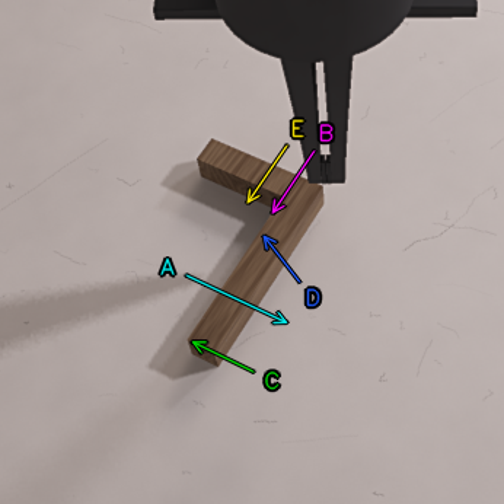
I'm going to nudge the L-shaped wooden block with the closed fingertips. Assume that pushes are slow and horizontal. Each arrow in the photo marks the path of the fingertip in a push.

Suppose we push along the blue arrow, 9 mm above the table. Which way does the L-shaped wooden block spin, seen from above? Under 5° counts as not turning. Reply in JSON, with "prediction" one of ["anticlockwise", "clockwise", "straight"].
{"prediction": "straight"}
